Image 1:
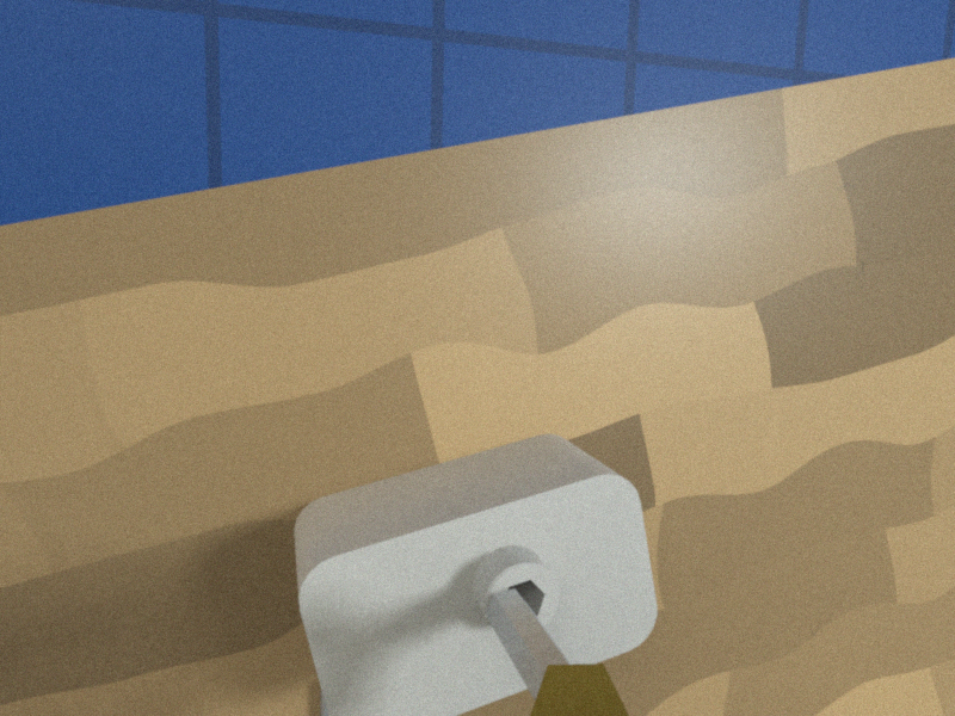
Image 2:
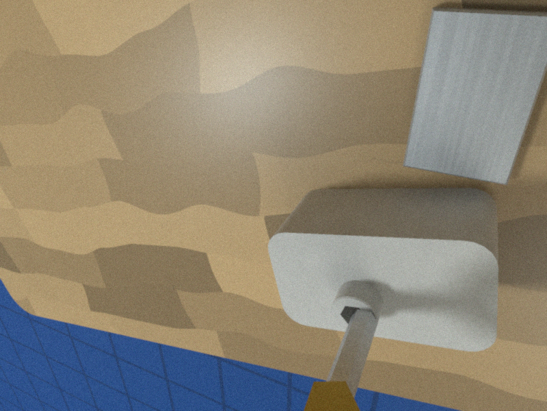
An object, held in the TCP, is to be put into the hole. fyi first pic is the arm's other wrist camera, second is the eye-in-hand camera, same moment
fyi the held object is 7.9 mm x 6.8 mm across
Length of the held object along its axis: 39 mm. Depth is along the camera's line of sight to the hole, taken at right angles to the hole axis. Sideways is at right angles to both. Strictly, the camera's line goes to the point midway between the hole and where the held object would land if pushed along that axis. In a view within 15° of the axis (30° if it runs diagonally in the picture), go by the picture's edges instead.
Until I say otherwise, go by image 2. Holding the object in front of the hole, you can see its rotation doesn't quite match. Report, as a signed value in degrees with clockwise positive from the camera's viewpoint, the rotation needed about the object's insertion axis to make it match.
-5 degrees
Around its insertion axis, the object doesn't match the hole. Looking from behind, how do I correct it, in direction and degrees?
Counter-clockwise by 5°
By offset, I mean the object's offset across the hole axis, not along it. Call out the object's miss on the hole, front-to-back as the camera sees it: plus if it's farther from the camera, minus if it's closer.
-1 mm
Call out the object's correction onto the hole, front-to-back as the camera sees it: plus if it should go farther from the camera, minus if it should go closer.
+1 mm
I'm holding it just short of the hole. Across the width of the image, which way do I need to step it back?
To the left.
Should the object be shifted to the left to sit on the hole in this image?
Yes
